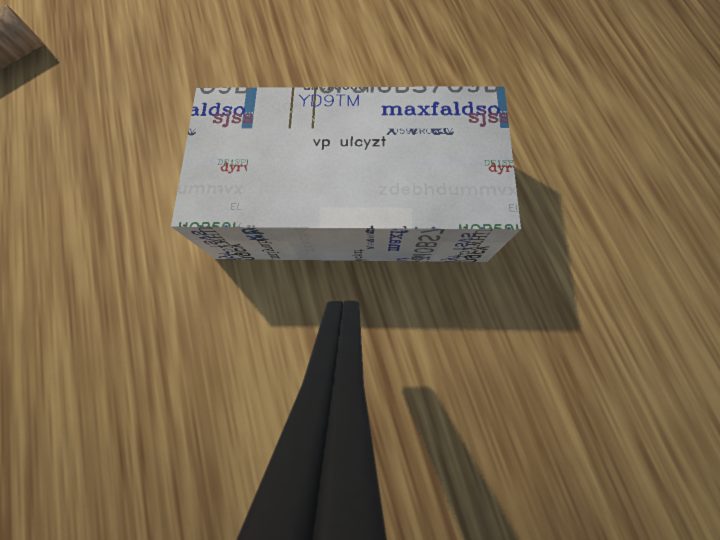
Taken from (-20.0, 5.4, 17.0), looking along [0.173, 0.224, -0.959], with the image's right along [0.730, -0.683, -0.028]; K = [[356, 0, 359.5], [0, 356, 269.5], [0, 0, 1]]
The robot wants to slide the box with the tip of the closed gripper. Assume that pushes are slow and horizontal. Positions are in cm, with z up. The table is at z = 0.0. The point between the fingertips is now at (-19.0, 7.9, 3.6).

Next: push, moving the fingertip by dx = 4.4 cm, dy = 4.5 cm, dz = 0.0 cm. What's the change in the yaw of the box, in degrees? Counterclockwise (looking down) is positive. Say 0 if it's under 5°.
0

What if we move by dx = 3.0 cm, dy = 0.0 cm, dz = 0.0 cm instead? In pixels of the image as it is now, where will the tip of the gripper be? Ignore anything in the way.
(399, 252)
